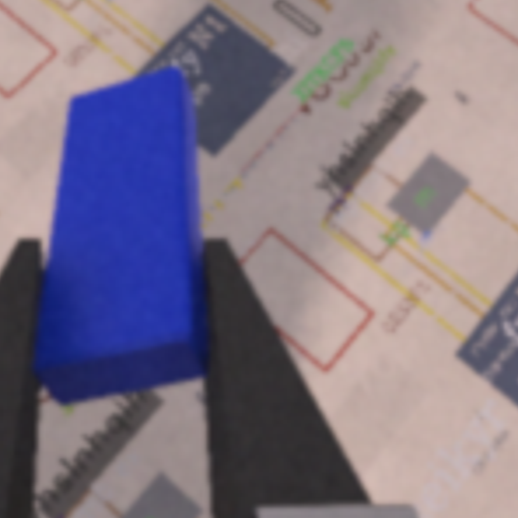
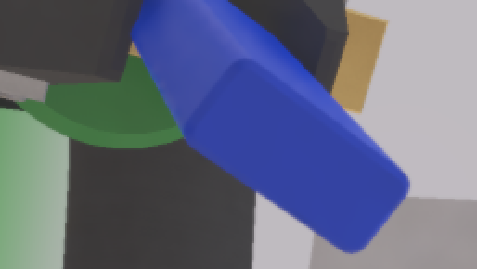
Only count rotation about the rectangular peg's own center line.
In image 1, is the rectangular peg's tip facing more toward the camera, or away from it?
Away

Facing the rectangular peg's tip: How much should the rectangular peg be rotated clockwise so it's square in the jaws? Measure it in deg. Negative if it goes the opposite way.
-21

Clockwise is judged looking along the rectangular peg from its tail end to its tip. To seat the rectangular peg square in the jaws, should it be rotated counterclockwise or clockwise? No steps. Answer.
Clockwise

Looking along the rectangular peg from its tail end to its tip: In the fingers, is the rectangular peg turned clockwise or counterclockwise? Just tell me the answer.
Counterclockwise

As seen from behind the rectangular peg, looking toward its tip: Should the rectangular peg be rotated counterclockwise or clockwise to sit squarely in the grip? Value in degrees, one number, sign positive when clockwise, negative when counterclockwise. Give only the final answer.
21
